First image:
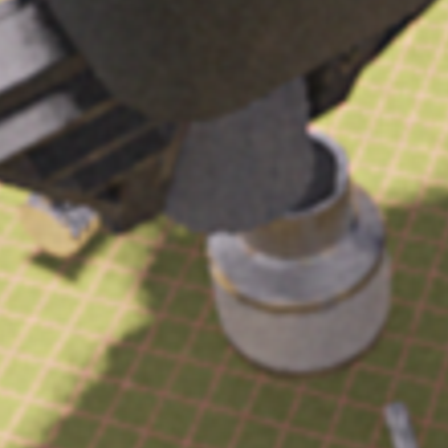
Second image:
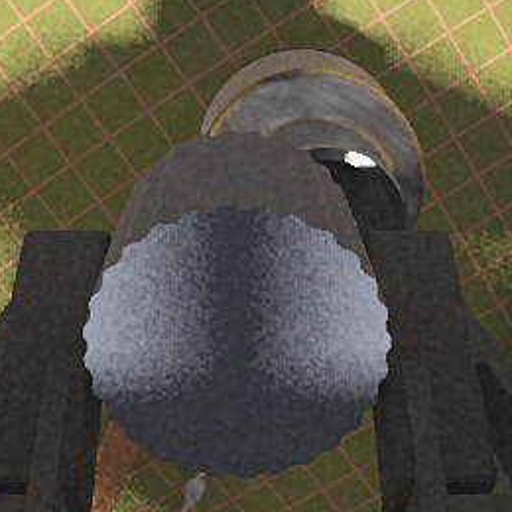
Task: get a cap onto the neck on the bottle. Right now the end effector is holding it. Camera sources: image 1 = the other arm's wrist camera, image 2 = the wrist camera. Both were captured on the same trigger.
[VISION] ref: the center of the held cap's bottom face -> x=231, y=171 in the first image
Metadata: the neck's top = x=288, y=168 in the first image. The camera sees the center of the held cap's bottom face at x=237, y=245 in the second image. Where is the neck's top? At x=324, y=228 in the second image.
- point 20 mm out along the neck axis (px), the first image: x=280, y=96
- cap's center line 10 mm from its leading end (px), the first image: x=224, y=134
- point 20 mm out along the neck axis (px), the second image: x=340, y=286
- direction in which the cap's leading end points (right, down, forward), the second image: [0.00, -0.37, 0.93]
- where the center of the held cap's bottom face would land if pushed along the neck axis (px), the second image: x=236, y=225
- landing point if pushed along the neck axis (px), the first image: x=236, y=198

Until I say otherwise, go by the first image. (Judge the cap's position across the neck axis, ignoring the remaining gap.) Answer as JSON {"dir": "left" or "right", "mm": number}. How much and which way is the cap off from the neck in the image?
{"dir": "left", "mm": 10.9}

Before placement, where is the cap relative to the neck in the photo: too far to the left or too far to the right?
It's too far to the left.

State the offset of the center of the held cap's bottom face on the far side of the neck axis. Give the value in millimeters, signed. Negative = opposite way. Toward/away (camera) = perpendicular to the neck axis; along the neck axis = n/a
-5.5

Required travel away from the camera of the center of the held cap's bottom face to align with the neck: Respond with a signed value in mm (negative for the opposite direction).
+5.5

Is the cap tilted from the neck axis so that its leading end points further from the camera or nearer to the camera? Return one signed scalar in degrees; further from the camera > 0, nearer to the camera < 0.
0

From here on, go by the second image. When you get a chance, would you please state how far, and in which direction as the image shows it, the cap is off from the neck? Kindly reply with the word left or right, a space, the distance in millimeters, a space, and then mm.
left 12.0 mm
